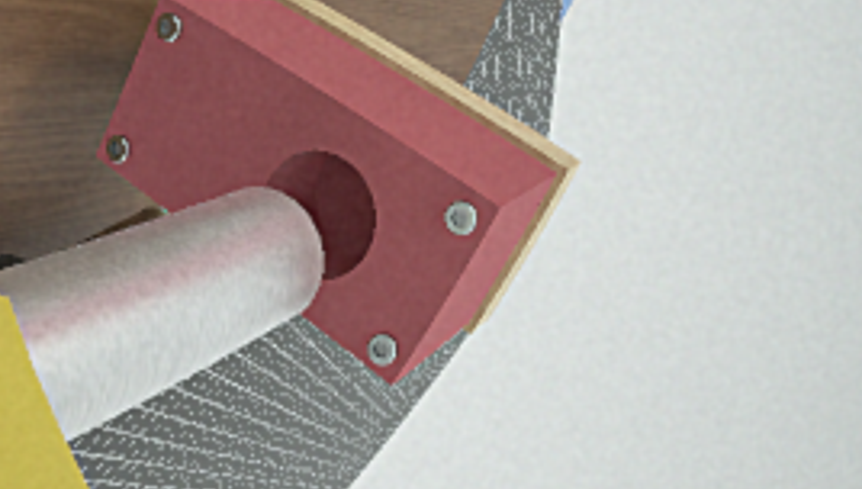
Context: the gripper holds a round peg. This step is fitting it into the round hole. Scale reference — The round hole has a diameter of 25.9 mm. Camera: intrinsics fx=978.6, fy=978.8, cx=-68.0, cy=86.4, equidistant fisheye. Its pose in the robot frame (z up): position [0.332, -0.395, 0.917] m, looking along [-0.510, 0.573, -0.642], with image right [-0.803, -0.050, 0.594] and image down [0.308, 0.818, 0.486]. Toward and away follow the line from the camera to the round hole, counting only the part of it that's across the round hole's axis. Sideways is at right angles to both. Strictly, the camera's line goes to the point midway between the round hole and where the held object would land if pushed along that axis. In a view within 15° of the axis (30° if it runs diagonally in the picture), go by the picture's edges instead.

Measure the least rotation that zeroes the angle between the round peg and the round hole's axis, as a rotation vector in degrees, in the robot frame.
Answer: [0, 1, -3]

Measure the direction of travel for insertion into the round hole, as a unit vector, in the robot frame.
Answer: [-0.95, 0.30, 0.00]

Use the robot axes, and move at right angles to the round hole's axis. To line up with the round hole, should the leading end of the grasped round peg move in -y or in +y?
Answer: -y

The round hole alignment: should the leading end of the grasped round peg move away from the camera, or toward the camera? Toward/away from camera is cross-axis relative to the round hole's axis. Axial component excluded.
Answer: toward

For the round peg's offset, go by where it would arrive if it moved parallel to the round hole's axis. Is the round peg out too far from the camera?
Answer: Yes

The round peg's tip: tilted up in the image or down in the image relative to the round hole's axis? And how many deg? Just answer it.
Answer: up, 3 degrees

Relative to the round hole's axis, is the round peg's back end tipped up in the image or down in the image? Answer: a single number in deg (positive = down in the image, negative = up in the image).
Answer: +3

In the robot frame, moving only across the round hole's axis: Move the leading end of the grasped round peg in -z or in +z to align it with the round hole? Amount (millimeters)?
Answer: +z, 0.1 mm

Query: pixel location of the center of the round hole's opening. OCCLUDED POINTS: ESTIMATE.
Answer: (316, 216)

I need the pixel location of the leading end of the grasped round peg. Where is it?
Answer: (267, 252)

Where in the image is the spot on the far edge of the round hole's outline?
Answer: (264, 235)

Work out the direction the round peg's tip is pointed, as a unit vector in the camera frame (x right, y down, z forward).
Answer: [0.76, -0.10, 0.64]

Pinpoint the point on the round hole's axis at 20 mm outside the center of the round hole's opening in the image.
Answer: (267, 233)

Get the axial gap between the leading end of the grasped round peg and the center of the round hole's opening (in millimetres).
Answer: 15.0 mm

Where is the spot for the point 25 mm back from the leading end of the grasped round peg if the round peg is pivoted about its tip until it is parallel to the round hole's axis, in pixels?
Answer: (194, 279)

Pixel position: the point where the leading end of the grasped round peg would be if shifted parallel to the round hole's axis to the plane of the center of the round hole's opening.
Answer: (303, 238)
